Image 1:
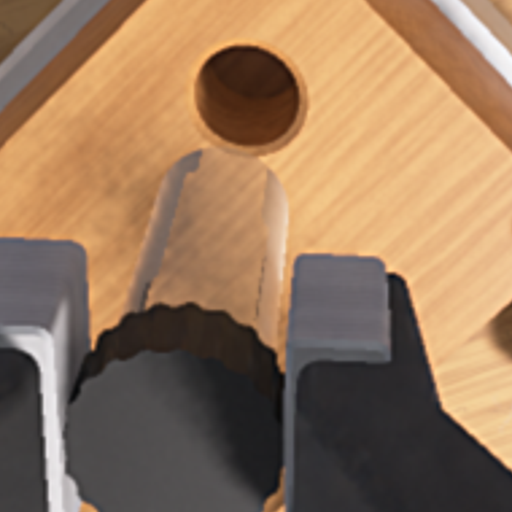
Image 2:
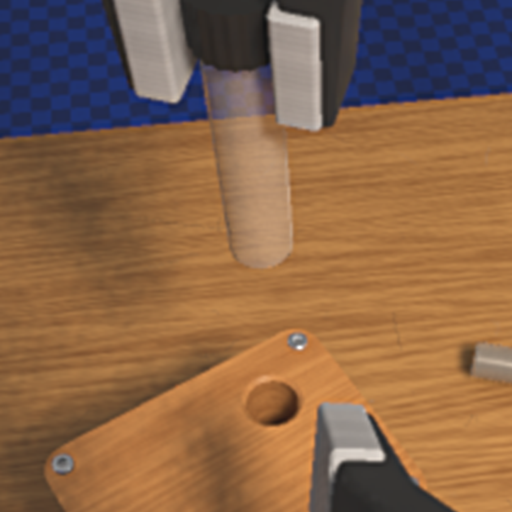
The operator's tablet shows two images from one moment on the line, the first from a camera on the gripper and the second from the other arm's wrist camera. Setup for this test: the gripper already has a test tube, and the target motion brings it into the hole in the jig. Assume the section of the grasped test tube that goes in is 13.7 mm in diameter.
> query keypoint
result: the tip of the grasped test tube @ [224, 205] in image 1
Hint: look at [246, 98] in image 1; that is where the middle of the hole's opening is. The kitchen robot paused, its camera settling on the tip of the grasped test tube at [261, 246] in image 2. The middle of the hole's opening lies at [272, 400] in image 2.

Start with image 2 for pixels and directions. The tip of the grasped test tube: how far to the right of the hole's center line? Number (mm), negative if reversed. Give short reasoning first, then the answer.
Tip at [261, 246], hole at [272, 400]
Gap along the axis ≈ 55.8 mm
Pushed straight in, it lands at [277, 390]
Its miss has a component of 6.3 px right
Scale that way ≈ 3.73 px/mm
Offset = 6.3 / 3.73 = 1.7 mm
So: 1.7
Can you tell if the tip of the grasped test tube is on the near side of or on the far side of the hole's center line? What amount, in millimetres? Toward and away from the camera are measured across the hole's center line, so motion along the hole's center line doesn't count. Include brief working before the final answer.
Image 2: tip at [261, 246], hole at [272, 400]
Image 1: tip at [224, 205], hole at [246, 98]
Let g be the gap along the axis, d the offset away from image 2's camera, and s the offset to the right in image 2
s ≈ 1.7 mm
In image 2 it looks 32.8 mm out along the axis: 0.54 g + 0.84 d - 0.01 s = 32.8
In image 1 it looks 11.7 mm out along the axis: 0.27 g - 0.82 d - 0.51 s = 11.7
Solving: g = 56.0 mm, d = 3.1 mm
So: far side, 3.1 mm
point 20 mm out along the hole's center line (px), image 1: [238, 140]
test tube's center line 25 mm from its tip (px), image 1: [207, 289]
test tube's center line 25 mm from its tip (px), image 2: [251, 154]
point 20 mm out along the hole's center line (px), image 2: [266, 356]
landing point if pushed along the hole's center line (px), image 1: [250, 74]
